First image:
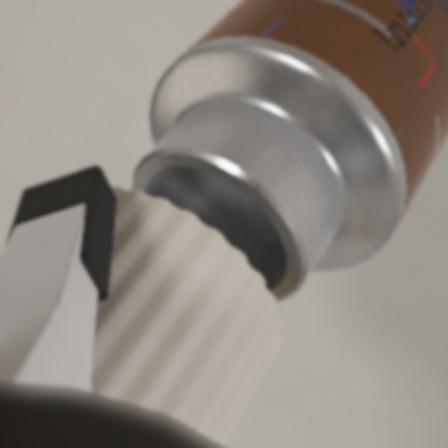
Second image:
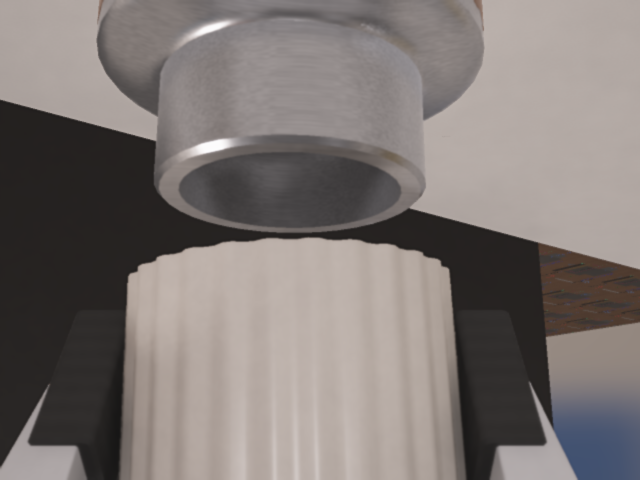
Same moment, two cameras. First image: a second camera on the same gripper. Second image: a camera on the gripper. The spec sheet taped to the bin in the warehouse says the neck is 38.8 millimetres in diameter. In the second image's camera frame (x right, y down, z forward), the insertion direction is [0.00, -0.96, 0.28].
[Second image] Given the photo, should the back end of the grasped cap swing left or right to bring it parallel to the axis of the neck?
Left
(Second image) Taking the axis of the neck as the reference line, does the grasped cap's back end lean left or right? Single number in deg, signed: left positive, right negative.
-2
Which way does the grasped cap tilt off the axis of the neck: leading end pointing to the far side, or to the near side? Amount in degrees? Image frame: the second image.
1 degree to the far side
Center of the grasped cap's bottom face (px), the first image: (170, 281)
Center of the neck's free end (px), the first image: (211, 234)
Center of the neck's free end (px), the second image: (290, 195)
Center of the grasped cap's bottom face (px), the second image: (290, 285)
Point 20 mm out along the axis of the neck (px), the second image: (289, 332)
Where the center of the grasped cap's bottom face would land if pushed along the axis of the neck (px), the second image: (291, 196)
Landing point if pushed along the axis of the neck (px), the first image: (208, 233)
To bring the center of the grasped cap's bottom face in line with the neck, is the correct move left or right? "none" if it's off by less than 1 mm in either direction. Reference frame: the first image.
none
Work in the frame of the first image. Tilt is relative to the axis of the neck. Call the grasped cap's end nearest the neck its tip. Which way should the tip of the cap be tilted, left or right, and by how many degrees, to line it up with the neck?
Right, 2 degrees
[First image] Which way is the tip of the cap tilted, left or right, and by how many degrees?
Left, 2 degrees
